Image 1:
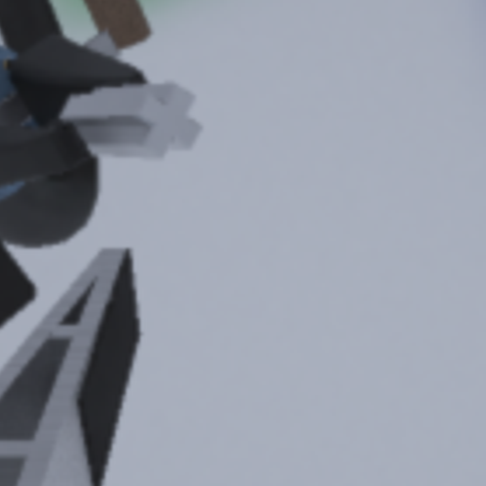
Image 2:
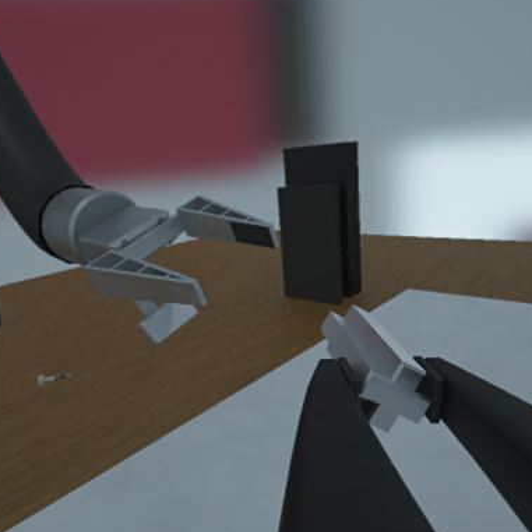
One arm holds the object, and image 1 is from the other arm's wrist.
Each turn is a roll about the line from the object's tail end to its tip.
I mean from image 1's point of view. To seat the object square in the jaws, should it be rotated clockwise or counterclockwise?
Clockwise

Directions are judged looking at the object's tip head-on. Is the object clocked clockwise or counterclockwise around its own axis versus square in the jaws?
Counterclockwise

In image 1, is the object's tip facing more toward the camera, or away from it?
Toward

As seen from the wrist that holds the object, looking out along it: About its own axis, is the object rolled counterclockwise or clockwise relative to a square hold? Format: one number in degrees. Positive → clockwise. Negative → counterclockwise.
28
